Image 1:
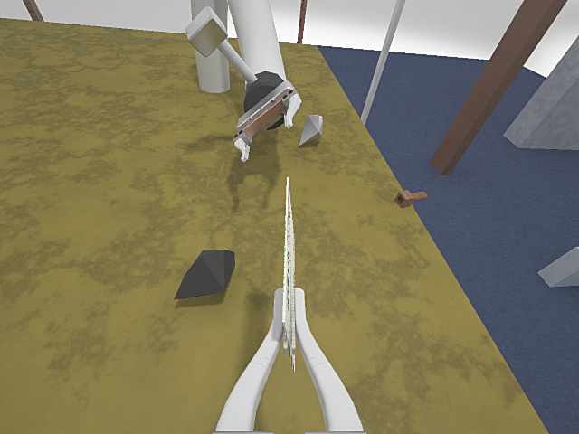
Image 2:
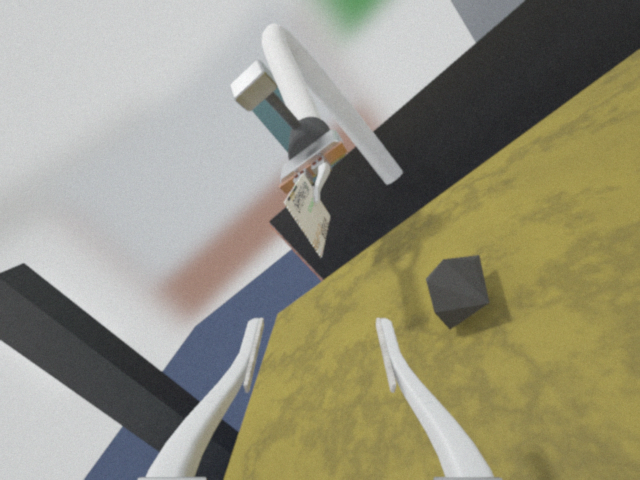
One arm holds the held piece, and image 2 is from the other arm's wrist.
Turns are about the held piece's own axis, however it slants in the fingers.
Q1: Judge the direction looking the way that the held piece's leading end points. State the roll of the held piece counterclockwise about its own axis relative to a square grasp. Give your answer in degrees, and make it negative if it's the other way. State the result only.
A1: 4
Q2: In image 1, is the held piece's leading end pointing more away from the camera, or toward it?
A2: away
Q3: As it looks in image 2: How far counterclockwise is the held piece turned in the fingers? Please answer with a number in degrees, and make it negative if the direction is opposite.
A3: -4
